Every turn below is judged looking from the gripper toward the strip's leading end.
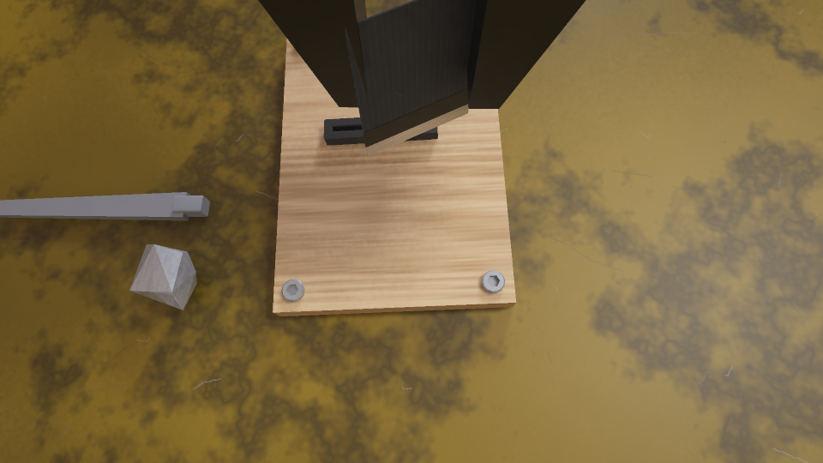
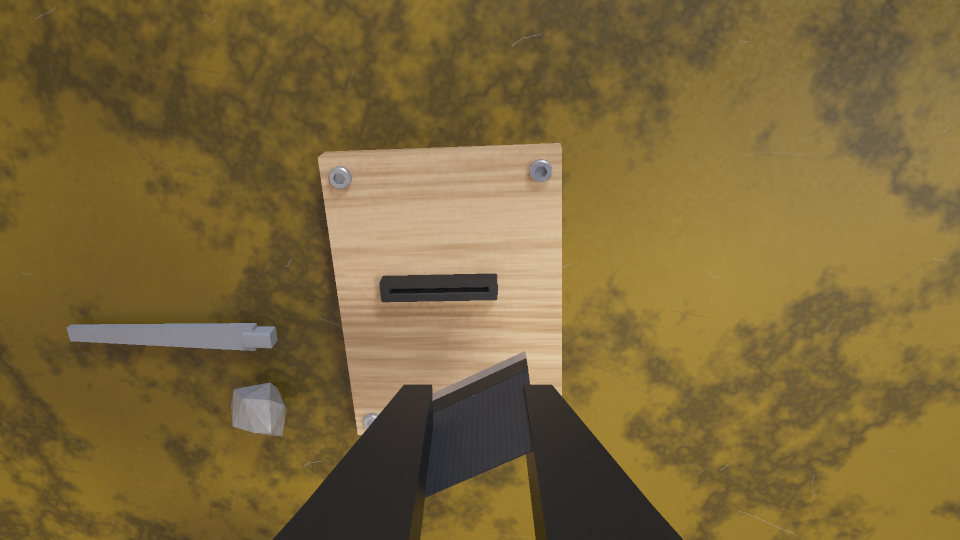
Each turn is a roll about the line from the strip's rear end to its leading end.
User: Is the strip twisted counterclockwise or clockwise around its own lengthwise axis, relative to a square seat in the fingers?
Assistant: Counterclockwise
